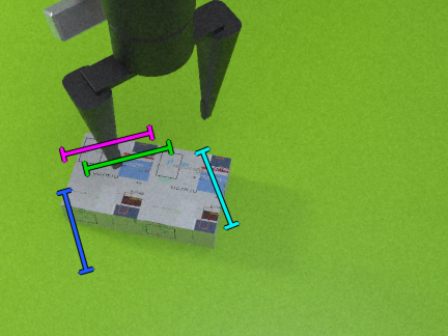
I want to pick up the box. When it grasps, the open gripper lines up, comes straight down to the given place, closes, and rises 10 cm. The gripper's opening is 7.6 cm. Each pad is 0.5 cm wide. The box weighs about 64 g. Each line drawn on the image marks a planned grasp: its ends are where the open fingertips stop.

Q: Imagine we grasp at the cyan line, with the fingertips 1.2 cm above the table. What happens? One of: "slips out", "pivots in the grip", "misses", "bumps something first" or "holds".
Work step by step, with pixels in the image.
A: Open fingertips: (202, 151) and (231, 225)
Way in: clear.
The fingers overlap it by 1.6 cm from their tips.
They meet a corner or a slope.
That's too steep for friction to hold.
Answer: slips out
